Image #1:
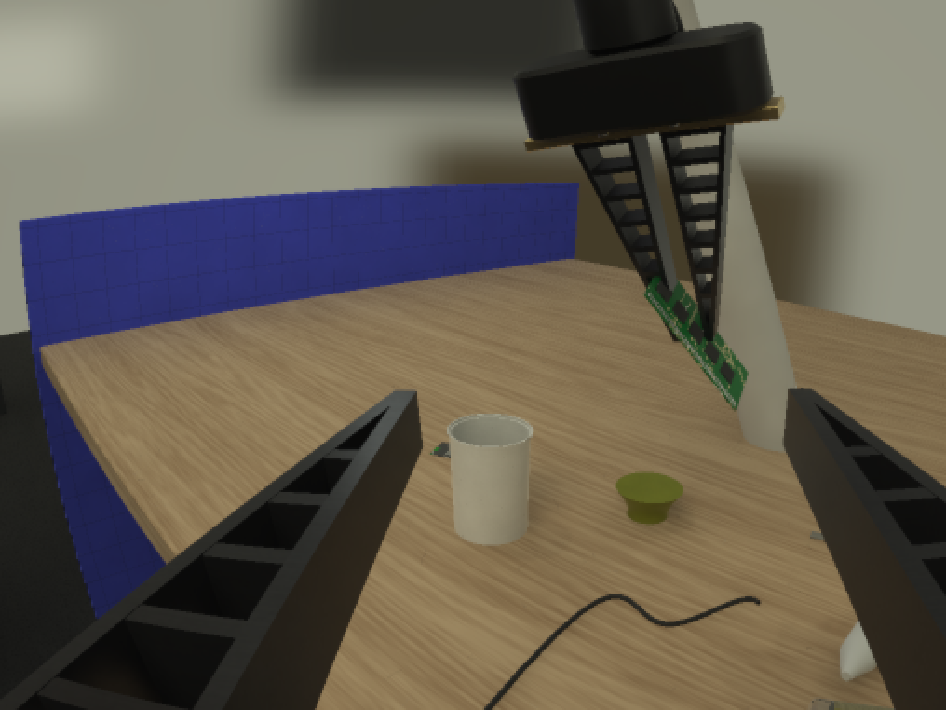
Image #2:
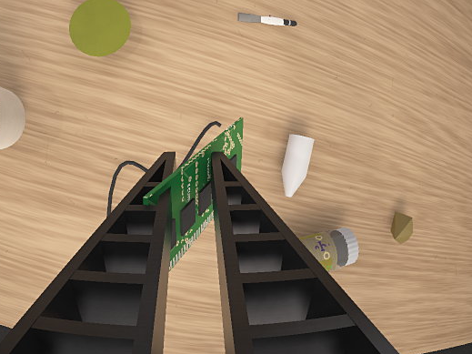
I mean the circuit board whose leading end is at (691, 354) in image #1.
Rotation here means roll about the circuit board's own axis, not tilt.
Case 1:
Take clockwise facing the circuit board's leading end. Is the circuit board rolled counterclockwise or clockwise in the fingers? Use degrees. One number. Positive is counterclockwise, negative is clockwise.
26

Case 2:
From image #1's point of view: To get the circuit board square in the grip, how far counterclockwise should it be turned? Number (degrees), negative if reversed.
-26
